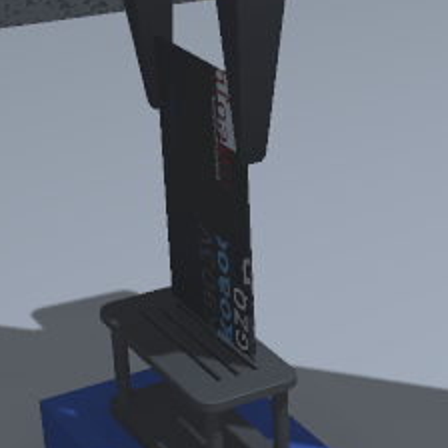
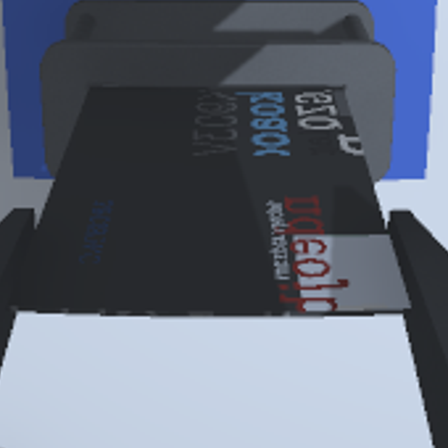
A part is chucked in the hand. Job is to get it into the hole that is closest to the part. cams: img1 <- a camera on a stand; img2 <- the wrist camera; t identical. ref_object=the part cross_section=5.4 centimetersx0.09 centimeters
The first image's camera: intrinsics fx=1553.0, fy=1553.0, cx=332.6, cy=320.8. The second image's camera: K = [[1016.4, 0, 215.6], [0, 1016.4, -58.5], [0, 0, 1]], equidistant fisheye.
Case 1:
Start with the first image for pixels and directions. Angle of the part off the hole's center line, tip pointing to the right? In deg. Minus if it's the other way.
0

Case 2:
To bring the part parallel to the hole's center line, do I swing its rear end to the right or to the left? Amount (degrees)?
0 degrees
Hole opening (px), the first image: (213, 333)
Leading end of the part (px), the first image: (212, 326)
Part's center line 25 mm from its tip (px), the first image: (208, 253)
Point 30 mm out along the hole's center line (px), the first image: (207, 244)
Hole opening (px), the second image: (215, 89)
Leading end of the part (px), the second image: (216, 93)
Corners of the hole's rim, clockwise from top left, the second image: (92, 85), (339, 86), (339, 92), (92, 91)
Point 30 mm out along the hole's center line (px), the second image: (213, 144)
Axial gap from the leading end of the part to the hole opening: 2.2 mm
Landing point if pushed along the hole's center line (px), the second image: (216, 89)
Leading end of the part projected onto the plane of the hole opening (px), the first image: (212, 333)

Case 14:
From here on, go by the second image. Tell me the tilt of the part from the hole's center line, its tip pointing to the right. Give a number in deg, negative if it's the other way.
0

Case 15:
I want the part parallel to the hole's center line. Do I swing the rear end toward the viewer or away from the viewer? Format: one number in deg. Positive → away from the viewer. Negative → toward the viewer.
0
